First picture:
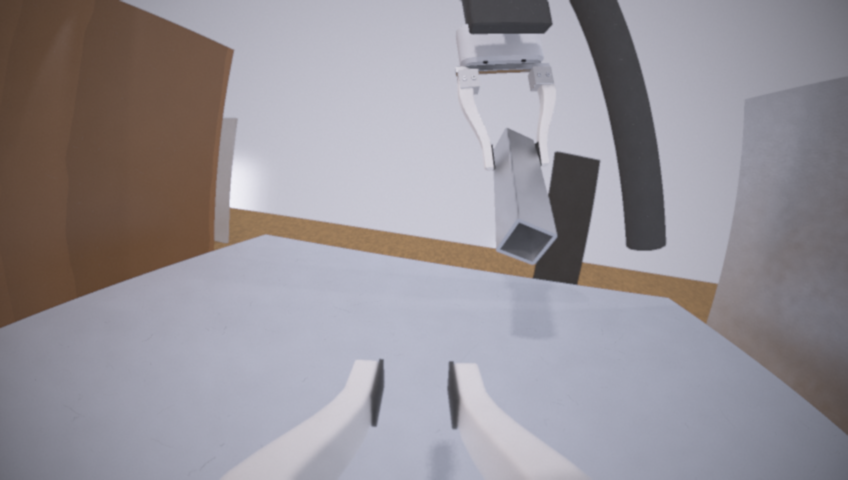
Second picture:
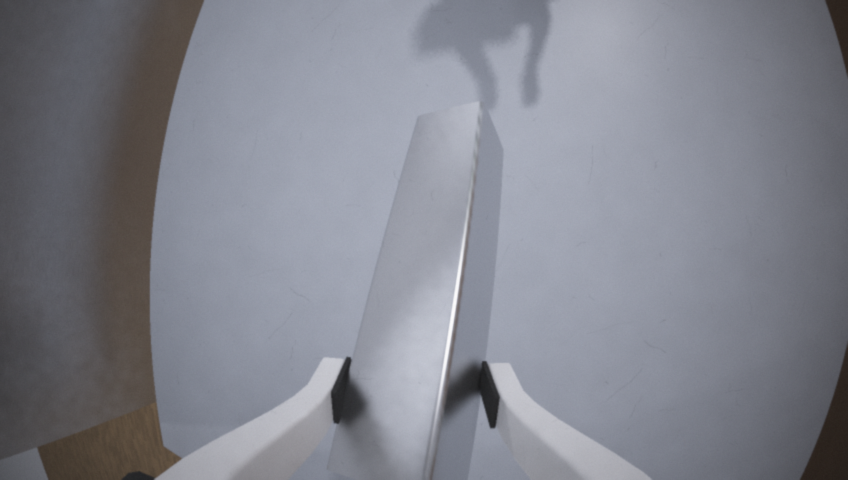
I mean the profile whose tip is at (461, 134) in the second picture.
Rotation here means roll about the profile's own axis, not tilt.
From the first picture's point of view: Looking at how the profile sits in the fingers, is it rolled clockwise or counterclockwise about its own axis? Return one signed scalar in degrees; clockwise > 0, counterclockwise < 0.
+26
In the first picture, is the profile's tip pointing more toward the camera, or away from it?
Toward
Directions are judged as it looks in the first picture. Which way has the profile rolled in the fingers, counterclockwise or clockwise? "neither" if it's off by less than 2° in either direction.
Clockwise
